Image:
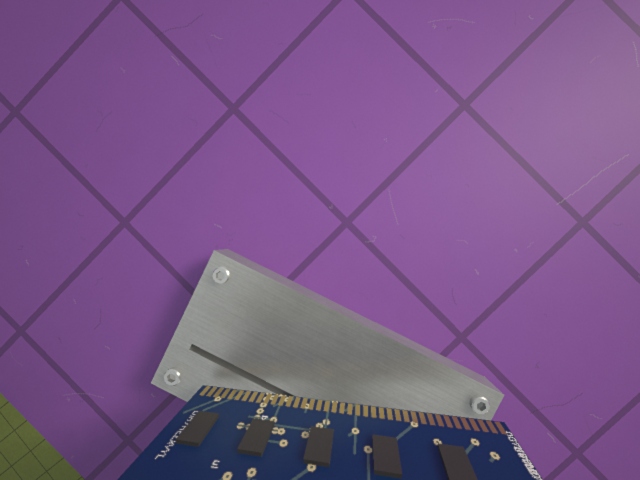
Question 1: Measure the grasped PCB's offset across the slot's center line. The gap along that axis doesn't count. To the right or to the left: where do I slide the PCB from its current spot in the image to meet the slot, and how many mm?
To the left, 8.8 mm
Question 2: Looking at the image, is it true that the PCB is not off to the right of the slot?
No
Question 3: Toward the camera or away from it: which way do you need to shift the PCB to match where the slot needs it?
Away
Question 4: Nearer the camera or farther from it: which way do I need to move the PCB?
Farther from it.
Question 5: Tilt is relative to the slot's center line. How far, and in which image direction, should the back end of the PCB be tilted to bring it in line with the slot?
5.3° to the right
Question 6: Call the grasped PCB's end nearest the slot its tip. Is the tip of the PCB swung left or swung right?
It's swung right.
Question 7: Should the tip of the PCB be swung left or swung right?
It should be swung left.
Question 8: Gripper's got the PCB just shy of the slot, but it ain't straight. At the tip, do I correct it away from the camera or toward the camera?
Away
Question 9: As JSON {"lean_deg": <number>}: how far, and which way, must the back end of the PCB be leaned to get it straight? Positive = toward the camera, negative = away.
{"lean_deg": 6.8}
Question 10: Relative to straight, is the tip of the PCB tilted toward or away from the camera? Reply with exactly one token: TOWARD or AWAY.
TOWARD
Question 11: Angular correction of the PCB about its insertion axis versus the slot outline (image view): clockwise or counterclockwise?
clockwise
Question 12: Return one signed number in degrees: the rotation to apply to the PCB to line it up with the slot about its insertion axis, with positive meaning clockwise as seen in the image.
24.1
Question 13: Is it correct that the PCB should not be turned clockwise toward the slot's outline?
No
